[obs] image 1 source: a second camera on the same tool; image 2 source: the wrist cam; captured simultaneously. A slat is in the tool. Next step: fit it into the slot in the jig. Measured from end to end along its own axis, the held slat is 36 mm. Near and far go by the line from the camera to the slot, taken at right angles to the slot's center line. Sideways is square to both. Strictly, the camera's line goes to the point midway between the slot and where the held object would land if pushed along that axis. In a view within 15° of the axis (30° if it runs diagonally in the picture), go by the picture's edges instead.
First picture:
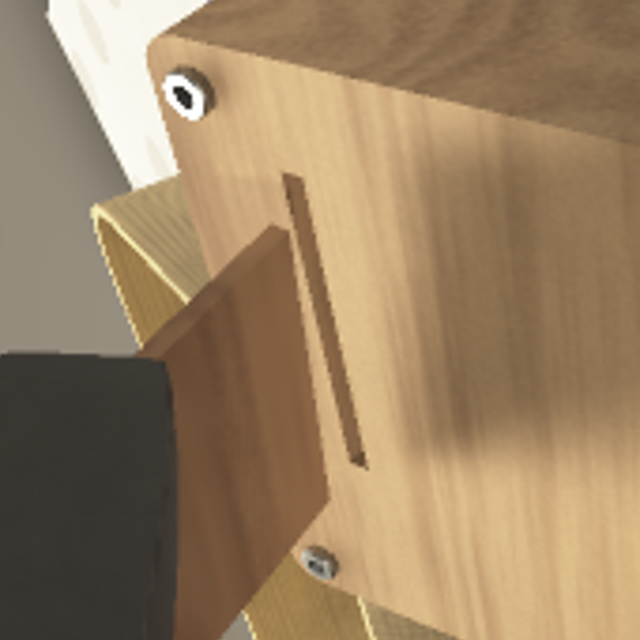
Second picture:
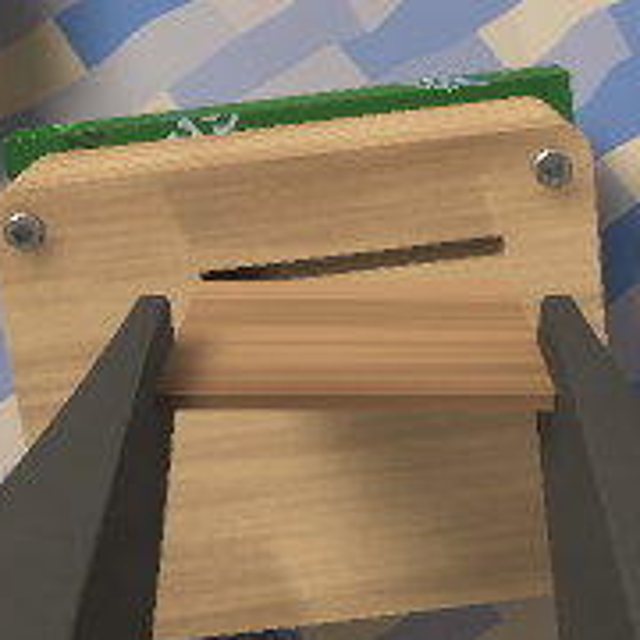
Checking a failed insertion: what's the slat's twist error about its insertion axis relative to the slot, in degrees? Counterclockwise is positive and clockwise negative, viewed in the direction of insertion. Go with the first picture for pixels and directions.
-7°
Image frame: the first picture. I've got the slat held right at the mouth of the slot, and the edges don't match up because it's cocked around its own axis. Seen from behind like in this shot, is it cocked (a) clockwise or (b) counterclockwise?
a
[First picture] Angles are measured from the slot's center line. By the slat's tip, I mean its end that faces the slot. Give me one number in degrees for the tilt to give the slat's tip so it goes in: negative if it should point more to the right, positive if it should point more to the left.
-2°
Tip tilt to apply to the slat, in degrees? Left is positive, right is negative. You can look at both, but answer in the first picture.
-2°
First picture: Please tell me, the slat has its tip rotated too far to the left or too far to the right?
Too far to the left.
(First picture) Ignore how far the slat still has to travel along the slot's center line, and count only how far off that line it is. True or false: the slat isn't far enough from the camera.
True
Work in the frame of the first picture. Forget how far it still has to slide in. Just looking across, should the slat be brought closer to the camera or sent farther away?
farther away
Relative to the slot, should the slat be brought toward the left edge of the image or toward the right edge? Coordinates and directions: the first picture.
It should be brought toward the left edge.
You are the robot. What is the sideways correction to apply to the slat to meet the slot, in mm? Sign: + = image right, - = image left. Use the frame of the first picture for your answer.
-1 mm
